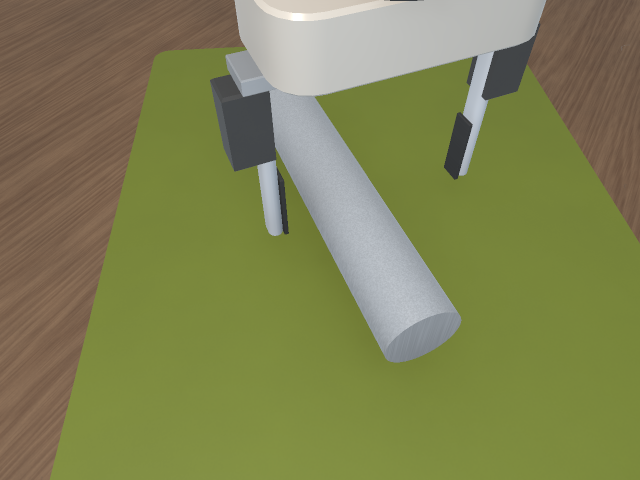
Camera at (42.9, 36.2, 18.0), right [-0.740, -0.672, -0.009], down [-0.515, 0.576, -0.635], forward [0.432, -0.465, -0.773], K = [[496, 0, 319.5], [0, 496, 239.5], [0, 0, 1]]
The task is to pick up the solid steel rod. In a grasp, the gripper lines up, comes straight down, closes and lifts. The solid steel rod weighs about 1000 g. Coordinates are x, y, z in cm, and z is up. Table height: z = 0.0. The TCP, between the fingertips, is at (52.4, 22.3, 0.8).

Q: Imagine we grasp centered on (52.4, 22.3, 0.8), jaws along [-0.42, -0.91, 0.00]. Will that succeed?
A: Yes
